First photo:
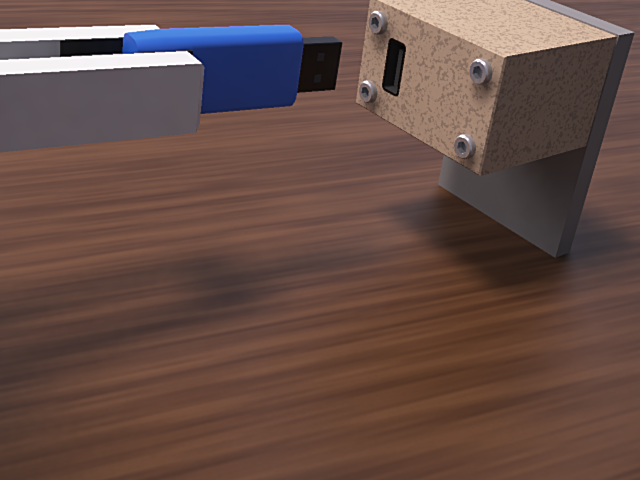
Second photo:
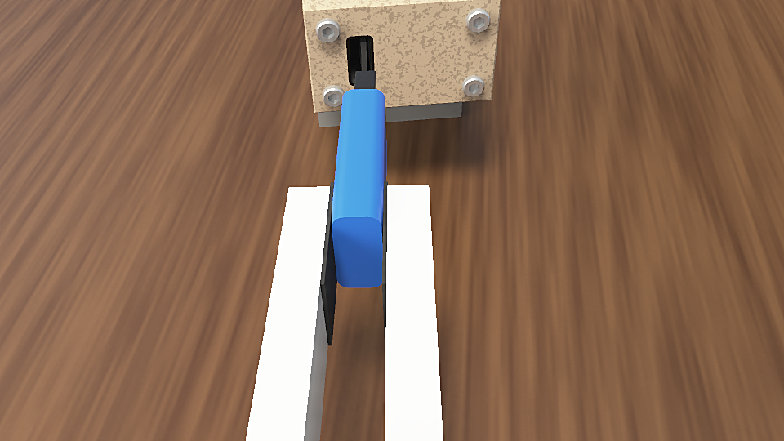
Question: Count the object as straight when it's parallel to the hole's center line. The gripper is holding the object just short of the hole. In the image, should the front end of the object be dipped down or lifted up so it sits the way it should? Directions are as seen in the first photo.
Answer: up

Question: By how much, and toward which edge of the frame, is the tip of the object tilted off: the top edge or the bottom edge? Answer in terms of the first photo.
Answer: 5° toward the bottom edge

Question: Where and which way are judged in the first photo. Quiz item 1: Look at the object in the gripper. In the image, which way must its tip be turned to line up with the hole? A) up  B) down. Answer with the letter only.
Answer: A

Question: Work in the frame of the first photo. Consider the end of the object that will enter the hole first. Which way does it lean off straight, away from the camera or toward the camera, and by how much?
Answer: Toward the camera, 4°

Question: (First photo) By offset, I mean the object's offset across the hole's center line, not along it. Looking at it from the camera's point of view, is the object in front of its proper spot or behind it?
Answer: front

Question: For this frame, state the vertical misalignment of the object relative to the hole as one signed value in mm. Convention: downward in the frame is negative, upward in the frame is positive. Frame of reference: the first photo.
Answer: +3.4 mm

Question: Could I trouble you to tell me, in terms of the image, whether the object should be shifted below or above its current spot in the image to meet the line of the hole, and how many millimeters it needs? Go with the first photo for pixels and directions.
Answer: Below, 3.4 mm
